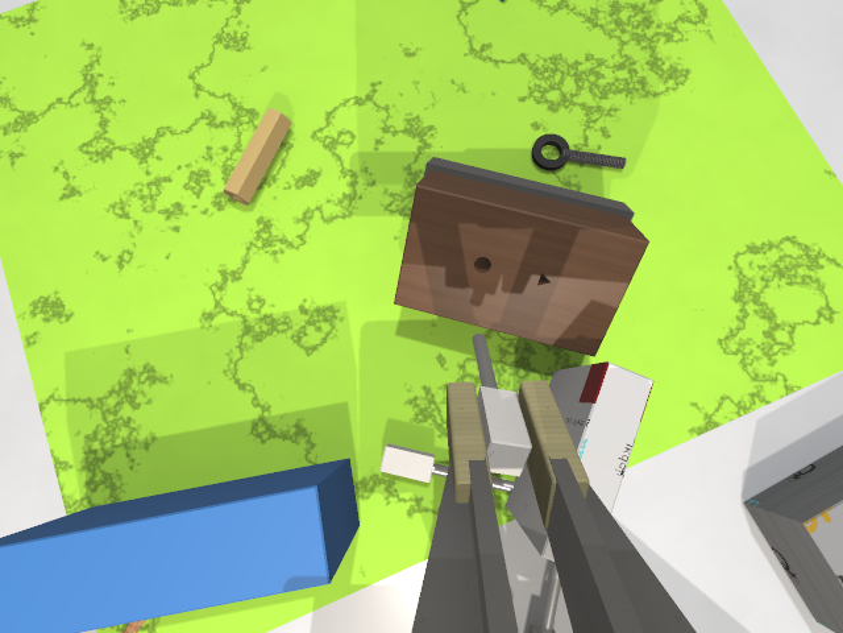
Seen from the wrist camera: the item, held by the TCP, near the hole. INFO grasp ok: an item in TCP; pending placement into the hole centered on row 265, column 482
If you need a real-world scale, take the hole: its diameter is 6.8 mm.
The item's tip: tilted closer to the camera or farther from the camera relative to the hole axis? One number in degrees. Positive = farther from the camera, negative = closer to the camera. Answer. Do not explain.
0

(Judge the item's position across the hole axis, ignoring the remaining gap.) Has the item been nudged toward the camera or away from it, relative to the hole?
Away from it

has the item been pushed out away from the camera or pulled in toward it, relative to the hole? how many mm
pushed out away from the camera, 21.7 mm

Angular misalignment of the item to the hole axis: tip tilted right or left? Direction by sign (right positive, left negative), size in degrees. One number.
-10

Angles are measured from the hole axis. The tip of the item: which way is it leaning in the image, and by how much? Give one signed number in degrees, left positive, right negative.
10°
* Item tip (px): (478, 338)
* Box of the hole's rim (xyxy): [474, 257, 491, 272]
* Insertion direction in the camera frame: [0.18, -0.45, 0.88]
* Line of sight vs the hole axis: 21°
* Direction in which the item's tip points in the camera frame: [0.00, -0.47, 0.88]
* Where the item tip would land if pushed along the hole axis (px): (481, 313)
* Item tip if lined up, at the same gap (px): (479, 285)
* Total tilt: 10°
